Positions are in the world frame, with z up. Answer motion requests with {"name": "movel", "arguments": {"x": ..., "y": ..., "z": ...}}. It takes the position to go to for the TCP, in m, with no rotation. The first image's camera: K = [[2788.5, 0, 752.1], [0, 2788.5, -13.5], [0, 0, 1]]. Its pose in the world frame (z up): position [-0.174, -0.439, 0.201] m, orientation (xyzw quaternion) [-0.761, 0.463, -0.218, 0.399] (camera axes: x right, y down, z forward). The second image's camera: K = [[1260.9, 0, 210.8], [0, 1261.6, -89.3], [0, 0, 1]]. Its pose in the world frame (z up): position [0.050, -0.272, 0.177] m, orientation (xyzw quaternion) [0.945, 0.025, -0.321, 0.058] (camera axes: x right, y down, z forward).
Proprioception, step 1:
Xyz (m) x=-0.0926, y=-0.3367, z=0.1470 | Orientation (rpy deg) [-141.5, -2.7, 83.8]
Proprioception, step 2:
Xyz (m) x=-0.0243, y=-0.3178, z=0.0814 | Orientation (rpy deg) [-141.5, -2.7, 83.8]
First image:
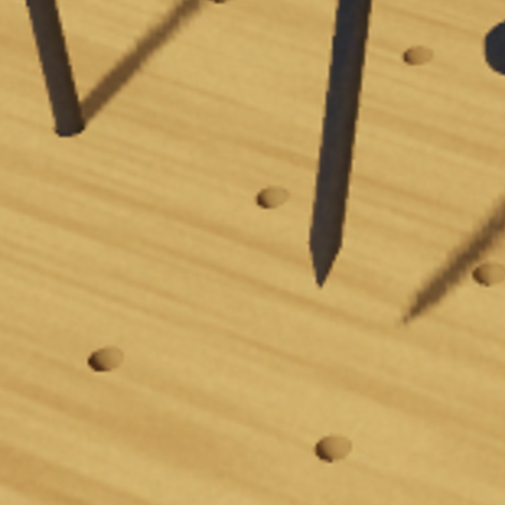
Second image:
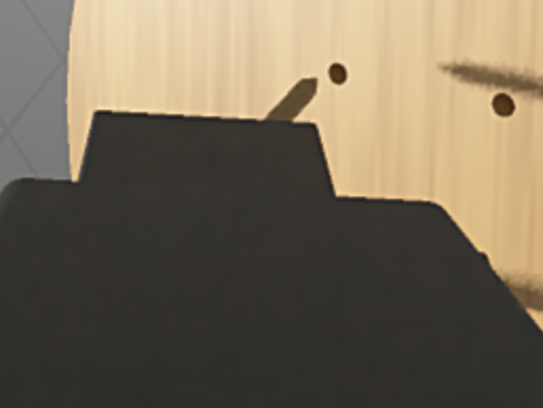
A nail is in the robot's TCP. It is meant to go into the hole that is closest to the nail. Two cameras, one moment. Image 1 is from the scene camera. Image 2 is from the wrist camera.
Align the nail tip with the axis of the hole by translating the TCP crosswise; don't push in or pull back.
{"name": "movel", "arguments": {"x": -0.0294, "y": -0.3207, "z": 0.0814}}
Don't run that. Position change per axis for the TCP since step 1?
x=0.0683, y=0.0189, z=-0.0656
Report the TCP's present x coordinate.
-0.0243
